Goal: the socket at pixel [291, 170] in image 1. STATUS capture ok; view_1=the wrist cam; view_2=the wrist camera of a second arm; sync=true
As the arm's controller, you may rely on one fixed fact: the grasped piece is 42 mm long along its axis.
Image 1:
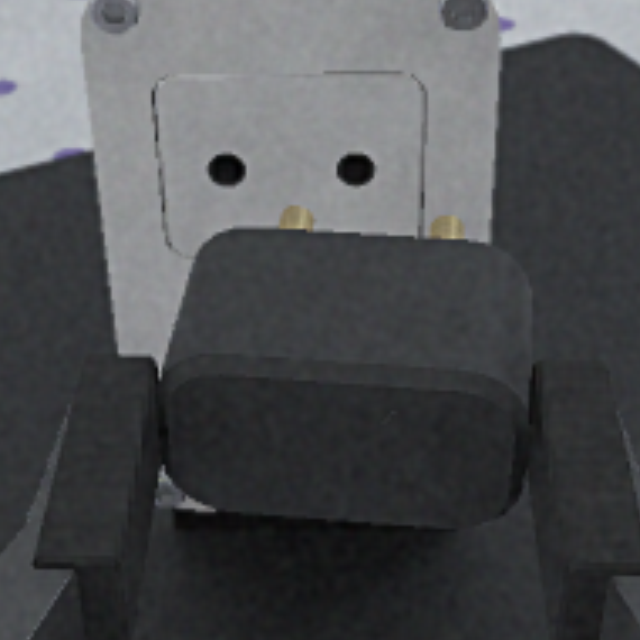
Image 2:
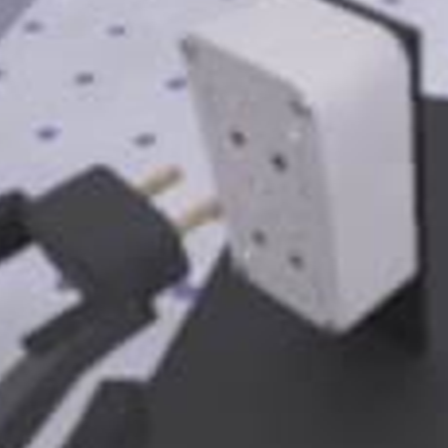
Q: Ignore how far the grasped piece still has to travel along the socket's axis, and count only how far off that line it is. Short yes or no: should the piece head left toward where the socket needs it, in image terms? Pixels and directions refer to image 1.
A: Yes
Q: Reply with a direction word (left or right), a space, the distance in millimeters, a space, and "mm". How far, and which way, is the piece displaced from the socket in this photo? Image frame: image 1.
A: right 11 mm
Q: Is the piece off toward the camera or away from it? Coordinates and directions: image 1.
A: toward
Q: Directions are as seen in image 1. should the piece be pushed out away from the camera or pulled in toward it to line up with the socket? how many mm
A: pushed out away from the camera, 10 mm
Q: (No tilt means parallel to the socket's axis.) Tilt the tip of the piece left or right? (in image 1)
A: Left
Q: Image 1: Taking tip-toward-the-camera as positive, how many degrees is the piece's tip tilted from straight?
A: 4 degrees
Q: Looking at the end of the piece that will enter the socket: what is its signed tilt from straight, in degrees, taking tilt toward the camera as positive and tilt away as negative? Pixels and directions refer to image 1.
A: 4°
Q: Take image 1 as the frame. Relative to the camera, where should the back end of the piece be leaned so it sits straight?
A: Toward the camera
